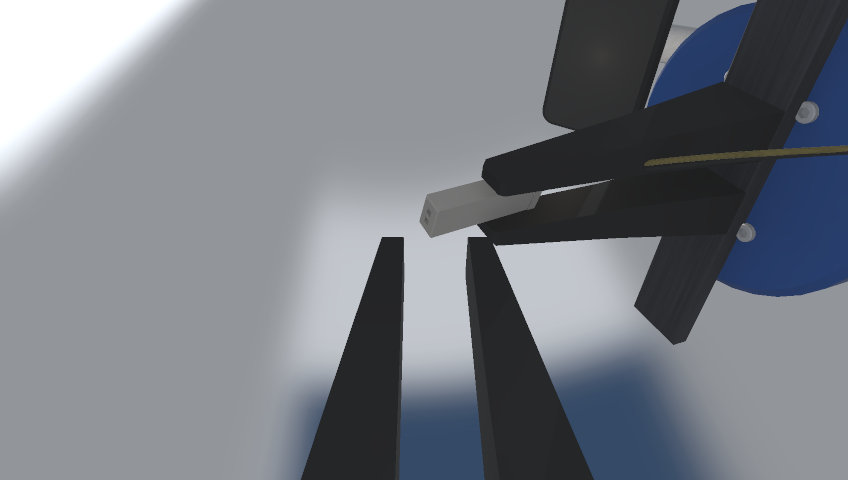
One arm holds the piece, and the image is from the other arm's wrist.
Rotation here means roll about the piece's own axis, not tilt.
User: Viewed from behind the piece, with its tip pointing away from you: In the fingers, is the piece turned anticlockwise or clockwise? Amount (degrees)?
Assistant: Anticlockwise, 14 degrees
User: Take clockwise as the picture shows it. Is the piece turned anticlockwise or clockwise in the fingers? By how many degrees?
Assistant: Clockwise, 14 degrees
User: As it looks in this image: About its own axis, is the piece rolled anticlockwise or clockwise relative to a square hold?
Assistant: Clockwise
